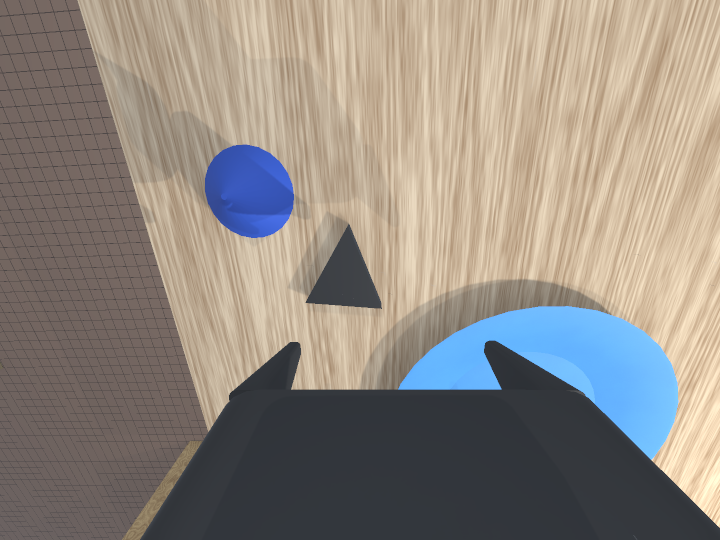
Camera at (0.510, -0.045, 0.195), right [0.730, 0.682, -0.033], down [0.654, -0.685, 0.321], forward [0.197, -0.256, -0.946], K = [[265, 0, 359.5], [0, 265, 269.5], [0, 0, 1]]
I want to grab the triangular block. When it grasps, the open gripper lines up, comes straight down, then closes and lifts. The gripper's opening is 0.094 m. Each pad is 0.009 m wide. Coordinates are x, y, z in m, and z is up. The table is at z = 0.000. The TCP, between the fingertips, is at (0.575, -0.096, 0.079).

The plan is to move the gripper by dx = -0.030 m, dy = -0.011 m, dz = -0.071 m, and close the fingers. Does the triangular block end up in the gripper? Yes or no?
No

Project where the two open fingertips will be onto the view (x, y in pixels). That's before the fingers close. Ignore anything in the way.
(284, 277) and (408, 275)

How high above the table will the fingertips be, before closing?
0.008 m
